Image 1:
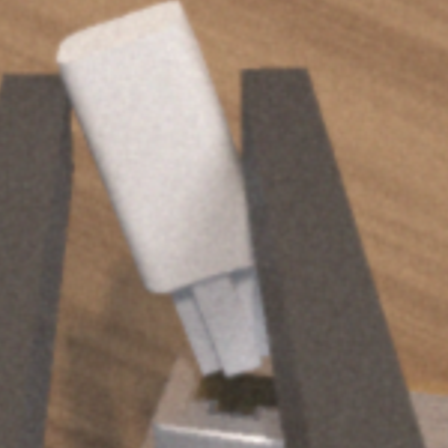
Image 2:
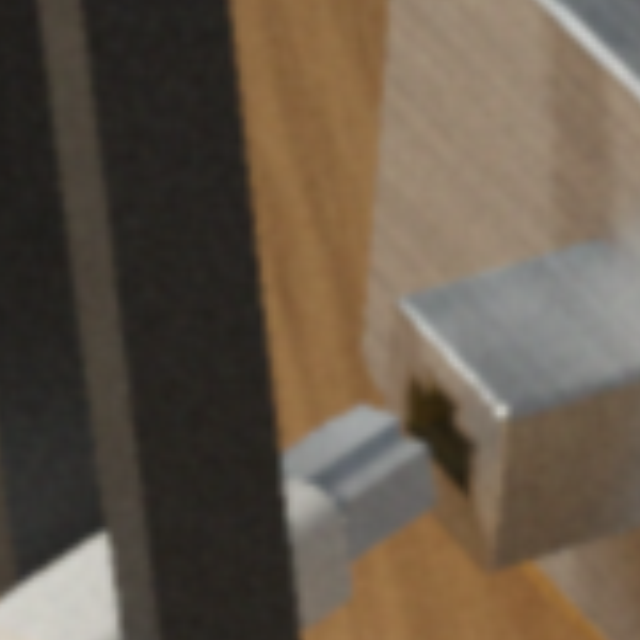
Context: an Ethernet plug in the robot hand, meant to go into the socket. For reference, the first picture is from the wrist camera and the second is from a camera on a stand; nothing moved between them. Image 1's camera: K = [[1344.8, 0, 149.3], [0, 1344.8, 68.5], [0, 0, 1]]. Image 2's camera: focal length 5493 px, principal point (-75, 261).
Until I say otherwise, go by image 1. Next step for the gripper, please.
Tilt the Ethernet plug's rear end 18.5° right and 3.8° toward the camera, pivoting on its leading end. Roll it 14.2° clockwise, as seen from its rear end. Shift the Ethernet plug 0.9 mm toward the camera. Then slide it straight in.
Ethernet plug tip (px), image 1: (242, 350)
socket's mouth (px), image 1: (241, 388)
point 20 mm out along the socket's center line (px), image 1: (241, 265)
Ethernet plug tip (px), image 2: (388, 459)
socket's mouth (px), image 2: (439, 437)
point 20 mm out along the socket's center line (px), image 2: (259, 492)
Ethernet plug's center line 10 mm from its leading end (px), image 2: (319, 505)
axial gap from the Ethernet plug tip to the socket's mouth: 5.7 mm
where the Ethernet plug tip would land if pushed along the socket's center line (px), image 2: (438, 444)
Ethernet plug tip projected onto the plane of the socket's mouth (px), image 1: (242, 384)

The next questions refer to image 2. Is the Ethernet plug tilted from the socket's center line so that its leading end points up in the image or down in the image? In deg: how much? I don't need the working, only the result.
13.1° up

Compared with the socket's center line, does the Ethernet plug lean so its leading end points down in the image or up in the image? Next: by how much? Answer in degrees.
13.1° up

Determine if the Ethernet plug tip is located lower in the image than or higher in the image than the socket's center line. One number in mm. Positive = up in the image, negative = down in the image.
-0.6
